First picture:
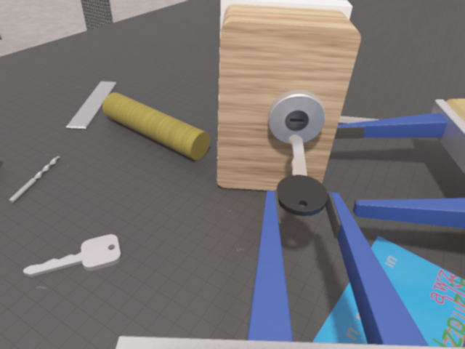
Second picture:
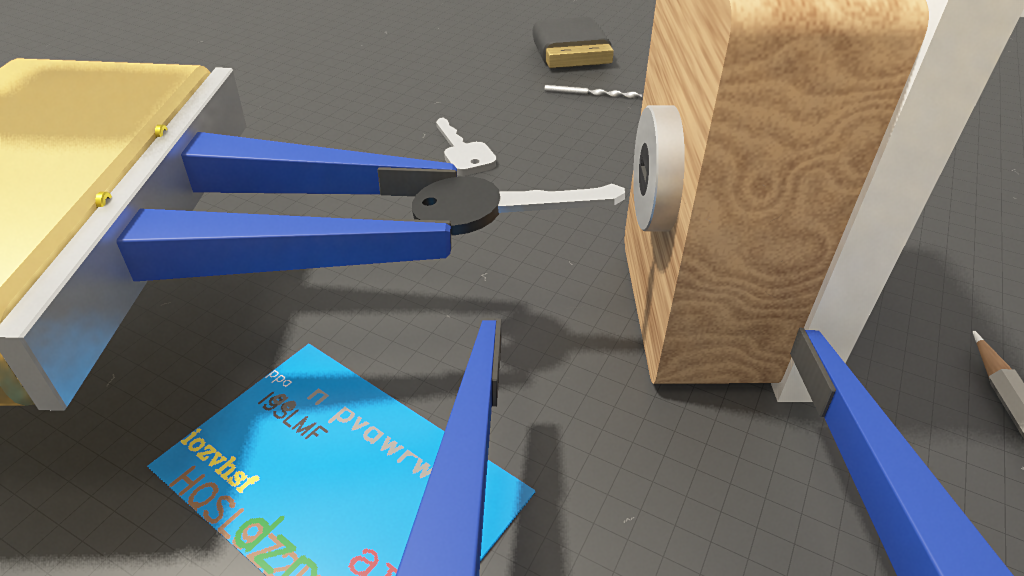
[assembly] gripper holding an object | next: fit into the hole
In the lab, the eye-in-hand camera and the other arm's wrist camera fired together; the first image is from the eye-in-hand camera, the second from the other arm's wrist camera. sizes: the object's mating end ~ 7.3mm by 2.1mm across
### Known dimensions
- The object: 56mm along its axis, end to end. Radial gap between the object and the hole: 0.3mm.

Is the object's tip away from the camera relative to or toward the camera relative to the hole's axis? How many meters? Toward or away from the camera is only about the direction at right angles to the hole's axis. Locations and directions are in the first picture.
away, 0.0070 m

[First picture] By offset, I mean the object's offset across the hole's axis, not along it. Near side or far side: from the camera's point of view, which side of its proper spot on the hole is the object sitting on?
Far side

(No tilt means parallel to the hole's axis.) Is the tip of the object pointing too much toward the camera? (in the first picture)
Yes

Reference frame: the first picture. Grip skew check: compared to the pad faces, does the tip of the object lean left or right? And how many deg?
right, 2°

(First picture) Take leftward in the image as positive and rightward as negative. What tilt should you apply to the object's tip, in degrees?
3°

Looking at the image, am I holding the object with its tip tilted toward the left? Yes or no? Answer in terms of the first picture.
No

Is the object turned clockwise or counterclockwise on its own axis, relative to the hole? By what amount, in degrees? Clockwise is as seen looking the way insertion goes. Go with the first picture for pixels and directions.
counterclockwise, 2°
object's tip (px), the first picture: (294, 136)
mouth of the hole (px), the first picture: (296, 120)
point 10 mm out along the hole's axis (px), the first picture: (298, 130)
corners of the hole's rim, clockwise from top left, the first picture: (290, 118), (304, 119), (303, 123), (289, 122)
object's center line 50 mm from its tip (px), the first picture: (302, 203)
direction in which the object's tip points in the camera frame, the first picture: [0.06, -0.69, 0.72]
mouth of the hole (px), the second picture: (643, 169)
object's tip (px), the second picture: (624, 193)
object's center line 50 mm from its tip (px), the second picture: (436, 206)
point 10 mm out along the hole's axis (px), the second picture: (604, 169)
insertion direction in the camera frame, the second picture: [1.00, 0.00, 0.00]
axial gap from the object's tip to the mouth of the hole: 0.0041 m
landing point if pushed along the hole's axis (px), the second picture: (640, 193)
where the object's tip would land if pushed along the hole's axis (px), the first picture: (294, 132)
